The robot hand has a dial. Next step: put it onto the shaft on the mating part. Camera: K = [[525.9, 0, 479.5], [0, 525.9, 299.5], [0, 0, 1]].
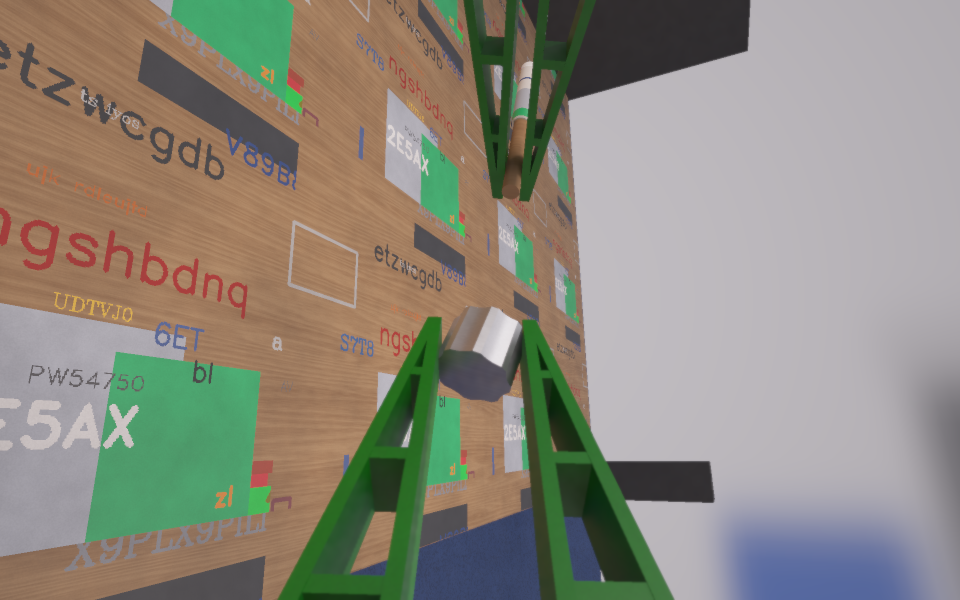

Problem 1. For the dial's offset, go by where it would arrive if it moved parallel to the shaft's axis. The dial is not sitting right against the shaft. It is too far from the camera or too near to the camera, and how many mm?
Too far from the camera, by 3.4 mm.

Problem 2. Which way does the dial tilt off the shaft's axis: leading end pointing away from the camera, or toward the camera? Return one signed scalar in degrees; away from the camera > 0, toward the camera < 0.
2

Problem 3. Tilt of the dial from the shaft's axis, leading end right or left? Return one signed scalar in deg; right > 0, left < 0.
10
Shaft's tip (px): (510,192)
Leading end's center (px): (489,332)
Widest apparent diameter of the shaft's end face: 18 px
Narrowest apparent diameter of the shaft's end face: 15 px
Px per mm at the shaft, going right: 2.7
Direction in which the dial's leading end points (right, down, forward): [0.31, -0.67, 0.68]
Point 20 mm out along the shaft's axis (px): (505,226)
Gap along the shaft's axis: 65.0 mm
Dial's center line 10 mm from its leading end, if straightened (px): (485,359)
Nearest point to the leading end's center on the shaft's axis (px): (489,324)
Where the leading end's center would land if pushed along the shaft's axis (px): (510,199)
